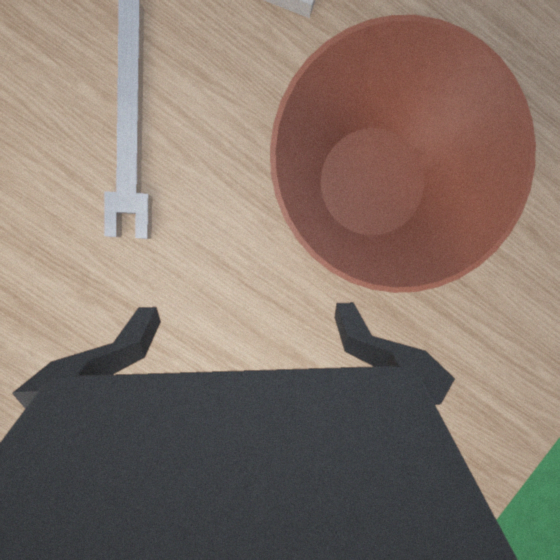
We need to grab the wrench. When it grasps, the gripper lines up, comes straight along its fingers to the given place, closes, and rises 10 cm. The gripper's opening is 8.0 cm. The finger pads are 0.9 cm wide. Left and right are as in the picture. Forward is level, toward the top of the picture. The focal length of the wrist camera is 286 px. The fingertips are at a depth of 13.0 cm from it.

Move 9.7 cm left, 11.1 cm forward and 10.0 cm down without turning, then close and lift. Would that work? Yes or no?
Yes

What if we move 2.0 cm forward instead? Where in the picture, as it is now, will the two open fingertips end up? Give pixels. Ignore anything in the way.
(157, 270) and (335, 267)

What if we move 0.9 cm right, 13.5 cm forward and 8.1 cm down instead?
(211, 102) and (324, 102)
